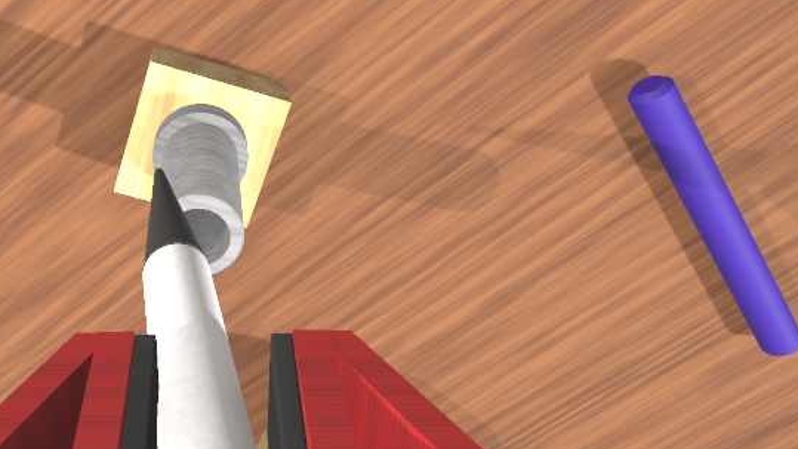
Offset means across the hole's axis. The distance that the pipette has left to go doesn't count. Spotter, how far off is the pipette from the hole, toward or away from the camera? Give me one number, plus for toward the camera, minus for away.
+11.9 mm

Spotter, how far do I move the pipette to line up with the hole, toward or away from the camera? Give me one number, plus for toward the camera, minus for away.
-11.9 mm

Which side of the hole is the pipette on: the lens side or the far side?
the lens side

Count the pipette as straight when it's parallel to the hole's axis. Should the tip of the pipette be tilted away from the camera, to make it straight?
No

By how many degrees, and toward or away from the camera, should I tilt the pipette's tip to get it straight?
4 degrees, toward the camera.

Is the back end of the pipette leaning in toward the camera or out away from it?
toward

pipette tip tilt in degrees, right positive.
-6

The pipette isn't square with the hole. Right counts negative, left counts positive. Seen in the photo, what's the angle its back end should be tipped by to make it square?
6°

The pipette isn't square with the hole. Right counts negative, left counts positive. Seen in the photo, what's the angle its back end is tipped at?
-6°

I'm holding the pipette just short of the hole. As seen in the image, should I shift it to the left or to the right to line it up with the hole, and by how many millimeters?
To the right, 6.4 mm

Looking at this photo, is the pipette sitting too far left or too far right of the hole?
It's sitting too far left.
